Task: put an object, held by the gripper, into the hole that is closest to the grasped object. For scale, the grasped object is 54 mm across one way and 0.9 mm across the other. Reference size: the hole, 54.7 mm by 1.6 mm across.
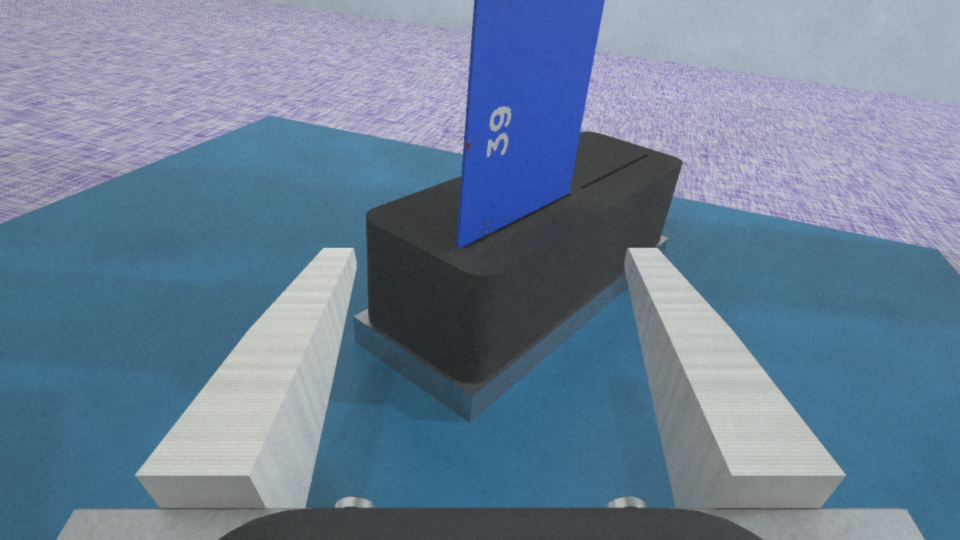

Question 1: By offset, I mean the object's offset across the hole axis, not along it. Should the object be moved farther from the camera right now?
Yes

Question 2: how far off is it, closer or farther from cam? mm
closer, 7.0 mm
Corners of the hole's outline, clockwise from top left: (463, 245), (566, 194), (570, 195), (468, 247)
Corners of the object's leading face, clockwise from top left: (459, 246), (564, 193), (566, 194), (462, 247)
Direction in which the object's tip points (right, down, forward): [-0.10, 0.85, 0.52]
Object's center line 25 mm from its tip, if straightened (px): (530, 134)
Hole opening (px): (523, 217)
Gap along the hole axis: 3.3 mm

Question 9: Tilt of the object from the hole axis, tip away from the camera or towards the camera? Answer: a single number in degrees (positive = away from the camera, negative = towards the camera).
0

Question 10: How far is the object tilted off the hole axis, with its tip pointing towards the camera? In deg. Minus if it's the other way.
0
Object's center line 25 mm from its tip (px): (530, 134)
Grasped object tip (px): (518, 217)
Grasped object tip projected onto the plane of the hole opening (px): (517, 227)
